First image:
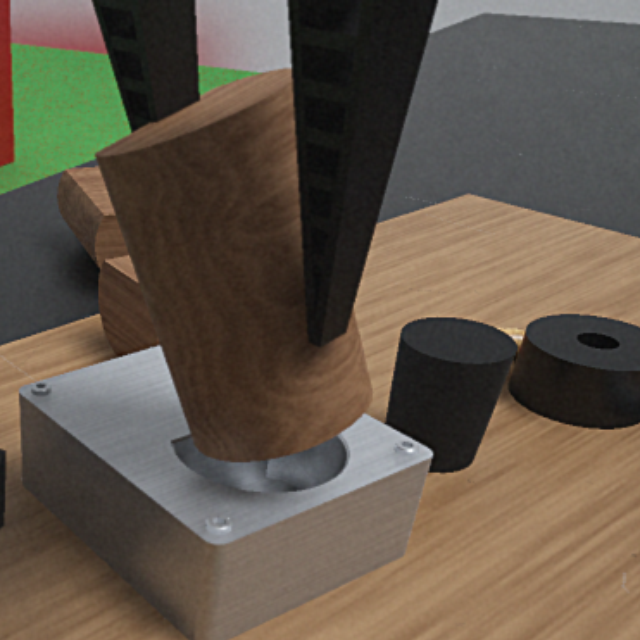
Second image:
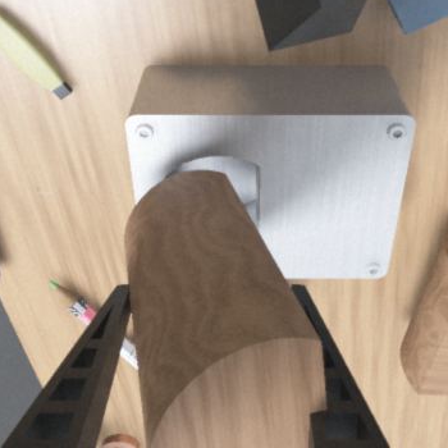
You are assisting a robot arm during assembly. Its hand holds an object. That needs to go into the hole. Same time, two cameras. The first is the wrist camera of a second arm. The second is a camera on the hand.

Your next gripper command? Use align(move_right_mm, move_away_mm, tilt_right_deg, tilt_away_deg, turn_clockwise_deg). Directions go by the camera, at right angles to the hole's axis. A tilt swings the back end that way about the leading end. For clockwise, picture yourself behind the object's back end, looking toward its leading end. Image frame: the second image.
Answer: align(7.4, 1.6, -14, 16, 4)
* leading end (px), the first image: (279, 413)
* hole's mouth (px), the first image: (259, 443)
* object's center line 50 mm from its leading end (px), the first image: (220, 205)
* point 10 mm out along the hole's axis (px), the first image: (264, 407)
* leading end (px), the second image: (194, 233)
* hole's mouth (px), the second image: (220, 209)
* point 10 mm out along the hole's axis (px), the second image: (219, 232)
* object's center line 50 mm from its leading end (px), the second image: (238, 358)
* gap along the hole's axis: 0.0126 m
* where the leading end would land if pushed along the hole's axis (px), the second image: (197, 203)
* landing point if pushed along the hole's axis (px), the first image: (272, 459)
